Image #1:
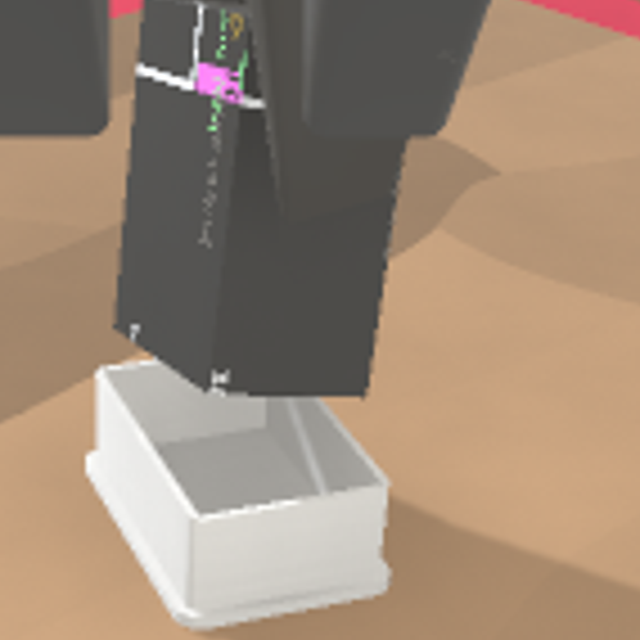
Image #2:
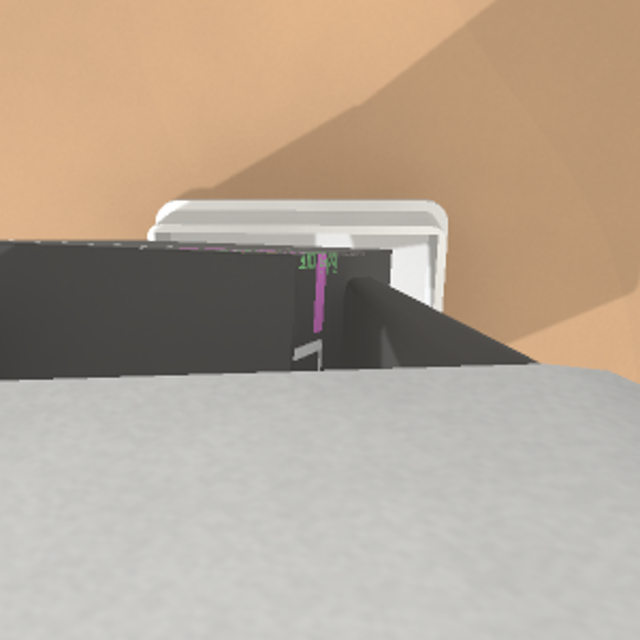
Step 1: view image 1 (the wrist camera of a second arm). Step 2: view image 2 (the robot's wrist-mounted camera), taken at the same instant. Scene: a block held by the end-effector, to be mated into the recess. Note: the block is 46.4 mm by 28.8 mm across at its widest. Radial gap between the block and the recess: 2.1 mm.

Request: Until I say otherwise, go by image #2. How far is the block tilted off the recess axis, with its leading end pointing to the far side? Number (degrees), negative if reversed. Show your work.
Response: Leading end at (252, 324)
50 mm back along its center line: (129, 357)
If it were straight, that would be at (214, 430)
The difference has a component of 39.2 px to the near side
At about 7.2 px/mm, that's 39.2 / 7.2 = 5.4 mm
Its rear end leans asin(5.4 / 50) = 6° that way, so its leading end points to the far side
Answer: 6
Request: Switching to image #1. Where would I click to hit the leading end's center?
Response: (234, 362)
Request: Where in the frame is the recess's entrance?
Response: (236, 425)
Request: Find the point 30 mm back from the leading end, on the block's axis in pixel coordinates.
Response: (256, 183)
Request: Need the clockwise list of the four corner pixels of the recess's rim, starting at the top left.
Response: (102, 371), (269, 346), (382, 483), (198, 516)
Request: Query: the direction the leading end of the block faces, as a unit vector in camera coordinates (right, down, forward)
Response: [-0.11, 0.90, 0.42]
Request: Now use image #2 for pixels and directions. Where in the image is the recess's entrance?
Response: (288, 320)
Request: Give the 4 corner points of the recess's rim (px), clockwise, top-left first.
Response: (154, 232), (438, 235), (426, 411), (157, 394)
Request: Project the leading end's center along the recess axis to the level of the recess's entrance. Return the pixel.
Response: (257, 312)
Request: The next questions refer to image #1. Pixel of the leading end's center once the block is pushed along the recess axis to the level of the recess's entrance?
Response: (232, 408)
